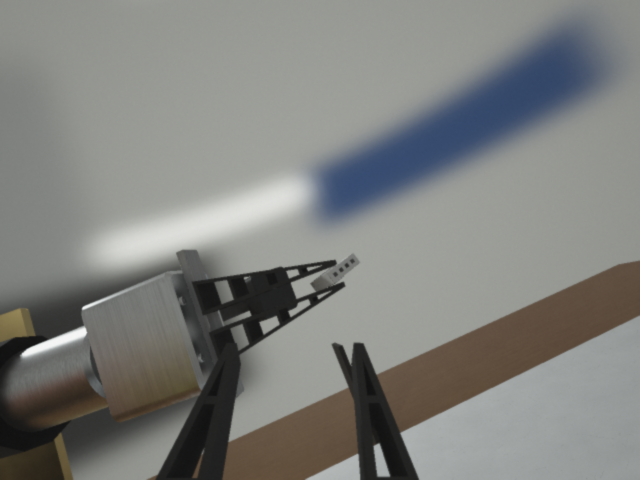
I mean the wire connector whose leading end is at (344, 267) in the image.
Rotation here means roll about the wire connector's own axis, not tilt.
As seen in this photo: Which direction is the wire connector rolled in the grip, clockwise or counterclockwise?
counterclockwise
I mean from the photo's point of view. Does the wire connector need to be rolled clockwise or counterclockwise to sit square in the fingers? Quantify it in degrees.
15.9° clockwise
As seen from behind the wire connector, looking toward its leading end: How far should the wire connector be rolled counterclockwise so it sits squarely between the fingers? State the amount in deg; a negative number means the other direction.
+15.9
